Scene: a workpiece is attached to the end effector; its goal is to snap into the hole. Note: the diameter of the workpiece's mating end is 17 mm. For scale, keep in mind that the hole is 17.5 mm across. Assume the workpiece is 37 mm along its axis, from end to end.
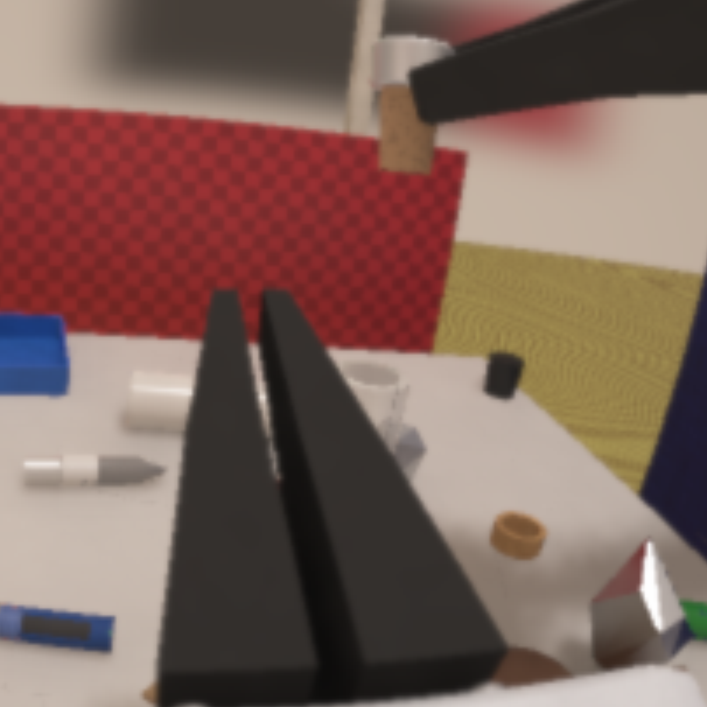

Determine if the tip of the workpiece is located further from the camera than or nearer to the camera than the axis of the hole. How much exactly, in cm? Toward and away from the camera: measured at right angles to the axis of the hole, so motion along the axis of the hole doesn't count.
Hard to tell from this view: probably between 0.90 cm nearer and 0.40 cm further. A closer look or another angle would help.
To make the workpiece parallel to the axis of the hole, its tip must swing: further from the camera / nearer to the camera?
Further
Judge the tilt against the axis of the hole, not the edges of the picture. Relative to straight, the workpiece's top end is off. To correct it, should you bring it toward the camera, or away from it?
toward
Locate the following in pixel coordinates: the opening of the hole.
x=371, y=374
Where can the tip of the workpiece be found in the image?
x=405, y=171
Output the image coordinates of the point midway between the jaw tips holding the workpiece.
x=402, y=96
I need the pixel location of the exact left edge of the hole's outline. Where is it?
x=343, y=369
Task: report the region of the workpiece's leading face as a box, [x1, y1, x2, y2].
[380, 168, 430, 174]
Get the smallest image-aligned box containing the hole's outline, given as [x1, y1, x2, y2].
[342, 363, 399, 386]
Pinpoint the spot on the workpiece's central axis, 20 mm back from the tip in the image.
x=410, y=101
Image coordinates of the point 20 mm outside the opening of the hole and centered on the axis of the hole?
x=382, y=311
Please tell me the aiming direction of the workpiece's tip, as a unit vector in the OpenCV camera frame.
[-0.07, 0.98, 0.20]
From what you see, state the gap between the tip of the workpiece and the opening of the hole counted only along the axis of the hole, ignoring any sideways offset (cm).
6.18 cm
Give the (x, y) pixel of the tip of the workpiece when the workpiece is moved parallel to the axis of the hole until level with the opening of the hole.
x=371, y=374
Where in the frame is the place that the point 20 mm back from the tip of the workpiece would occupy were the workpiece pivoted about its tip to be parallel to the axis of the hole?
x=415, y=101
